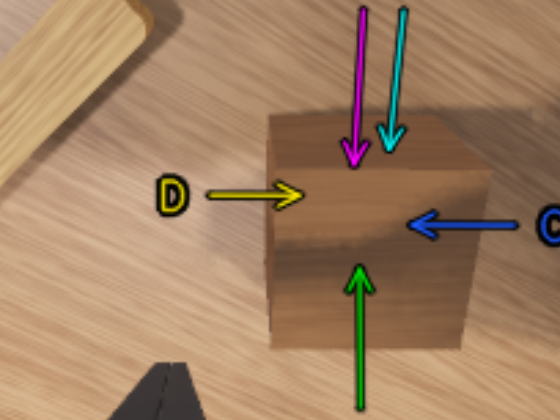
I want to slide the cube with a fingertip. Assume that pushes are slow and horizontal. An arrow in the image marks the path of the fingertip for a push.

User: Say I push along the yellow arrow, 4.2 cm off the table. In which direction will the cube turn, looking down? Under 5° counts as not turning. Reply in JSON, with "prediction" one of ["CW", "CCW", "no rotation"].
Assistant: {"prediction": "CW"}

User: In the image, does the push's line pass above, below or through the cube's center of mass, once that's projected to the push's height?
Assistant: Above it

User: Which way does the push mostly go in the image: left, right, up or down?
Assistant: right
